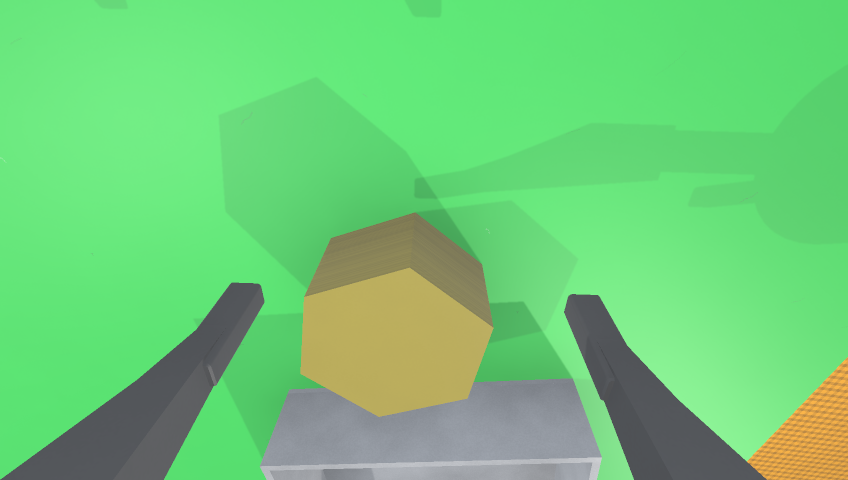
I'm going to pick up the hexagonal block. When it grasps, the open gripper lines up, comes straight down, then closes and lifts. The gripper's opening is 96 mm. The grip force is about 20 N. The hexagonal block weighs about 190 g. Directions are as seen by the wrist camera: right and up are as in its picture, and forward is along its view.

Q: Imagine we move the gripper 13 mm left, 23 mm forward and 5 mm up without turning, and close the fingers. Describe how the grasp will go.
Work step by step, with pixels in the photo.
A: Open fingertips: (253, 270) and (508, 279)
Their height above the table: 41 mm
Way in: clear.
The fingers overlap it by 4 mm from their tips.
They only catch its edge, so the first finger pushes it aside.
Answer: A finger catches its edge, and pushes it aside.

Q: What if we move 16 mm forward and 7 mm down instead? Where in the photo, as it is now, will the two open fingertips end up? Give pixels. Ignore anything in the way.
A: (281, 307) and (549, 316)

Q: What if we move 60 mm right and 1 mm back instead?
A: (452, 293) and (758, 303)

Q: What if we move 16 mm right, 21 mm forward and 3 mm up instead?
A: (329, 276) and (588, 285)
